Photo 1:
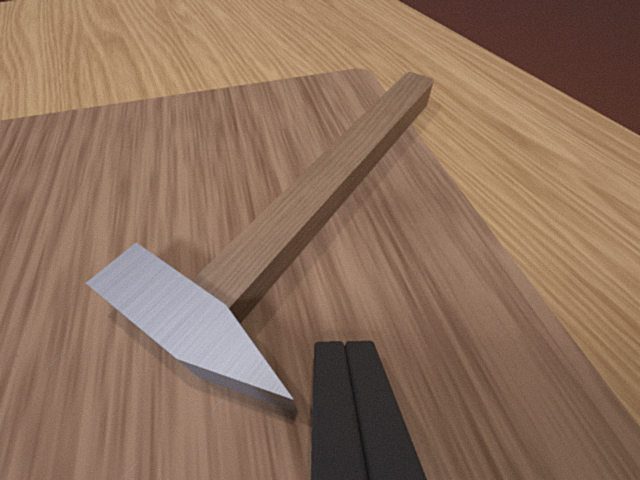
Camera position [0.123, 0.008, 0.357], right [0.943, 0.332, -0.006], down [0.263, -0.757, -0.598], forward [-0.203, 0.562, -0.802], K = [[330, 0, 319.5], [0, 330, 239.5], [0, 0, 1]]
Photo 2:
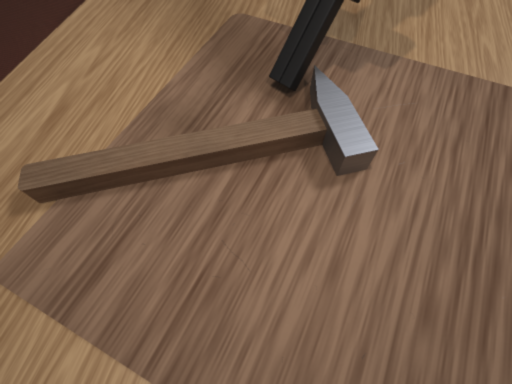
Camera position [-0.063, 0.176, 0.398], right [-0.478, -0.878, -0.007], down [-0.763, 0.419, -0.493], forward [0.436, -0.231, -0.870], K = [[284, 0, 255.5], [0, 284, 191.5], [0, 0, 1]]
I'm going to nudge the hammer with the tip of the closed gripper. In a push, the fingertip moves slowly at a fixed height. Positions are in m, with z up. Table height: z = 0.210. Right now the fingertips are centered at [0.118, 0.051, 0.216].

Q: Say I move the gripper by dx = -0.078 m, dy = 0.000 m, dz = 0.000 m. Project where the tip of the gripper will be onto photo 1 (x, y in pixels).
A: [183, 302]

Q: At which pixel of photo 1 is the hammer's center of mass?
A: [212, 293]

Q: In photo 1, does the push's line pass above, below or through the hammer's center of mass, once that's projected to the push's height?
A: Below it

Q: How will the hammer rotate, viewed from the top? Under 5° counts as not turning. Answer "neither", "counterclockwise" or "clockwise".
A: clockwise

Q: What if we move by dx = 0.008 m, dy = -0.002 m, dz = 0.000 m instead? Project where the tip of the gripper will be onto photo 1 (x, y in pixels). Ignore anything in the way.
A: [361, 369]

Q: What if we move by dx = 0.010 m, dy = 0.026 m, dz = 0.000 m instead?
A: [382, 311]

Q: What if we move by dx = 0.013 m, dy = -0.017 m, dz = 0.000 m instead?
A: [364, 413]
